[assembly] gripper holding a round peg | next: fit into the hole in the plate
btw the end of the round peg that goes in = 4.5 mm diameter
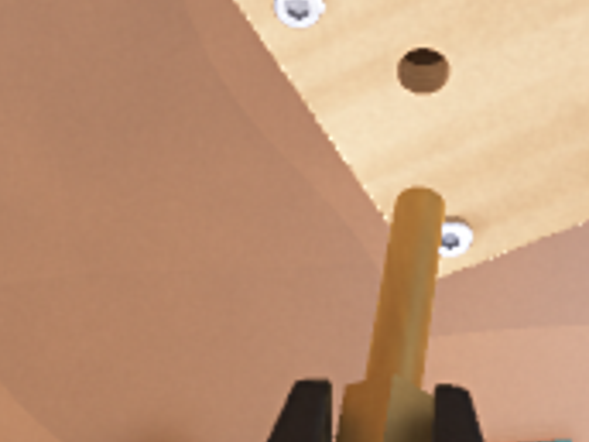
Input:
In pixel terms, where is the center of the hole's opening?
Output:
[423, 71]
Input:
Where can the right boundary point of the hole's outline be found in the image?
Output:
[450, 72]
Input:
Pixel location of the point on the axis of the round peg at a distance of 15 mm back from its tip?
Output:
[402, 320]
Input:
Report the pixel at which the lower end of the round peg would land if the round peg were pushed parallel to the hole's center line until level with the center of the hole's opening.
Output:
[424, 77]
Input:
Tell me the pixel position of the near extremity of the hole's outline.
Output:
[424, 48]
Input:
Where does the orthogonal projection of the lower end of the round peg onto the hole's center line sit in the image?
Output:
[419, 197]
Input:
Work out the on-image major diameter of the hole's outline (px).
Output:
54
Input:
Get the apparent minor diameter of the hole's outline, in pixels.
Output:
46
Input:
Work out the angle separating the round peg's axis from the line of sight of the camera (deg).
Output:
39
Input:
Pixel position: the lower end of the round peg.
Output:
[420, 203]
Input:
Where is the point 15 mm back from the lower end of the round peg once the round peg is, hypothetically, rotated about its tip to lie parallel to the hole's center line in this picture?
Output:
[416, 321]
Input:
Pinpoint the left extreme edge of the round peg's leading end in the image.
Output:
[400, 202]
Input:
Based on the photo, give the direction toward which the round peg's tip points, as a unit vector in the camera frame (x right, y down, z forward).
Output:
[0.12, -0.75, 0.65]
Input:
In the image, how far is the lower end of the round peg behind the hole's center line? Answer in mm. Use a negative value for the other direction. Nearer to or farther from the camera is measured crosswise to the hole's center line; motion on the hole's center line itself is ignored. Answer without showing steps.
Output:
1
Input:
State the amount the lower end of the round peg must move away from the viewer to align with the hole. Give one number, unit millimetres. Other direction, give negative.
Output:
-1
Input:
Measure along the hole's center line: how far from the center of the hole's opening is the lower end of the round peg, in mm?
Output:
19 mm
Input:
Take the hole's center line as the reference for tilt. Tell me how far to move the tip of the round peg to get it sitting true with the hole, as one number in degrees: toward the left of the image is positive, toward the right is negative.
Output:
4°
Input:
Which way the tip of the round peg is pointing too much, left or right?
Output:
It points too much to the right.
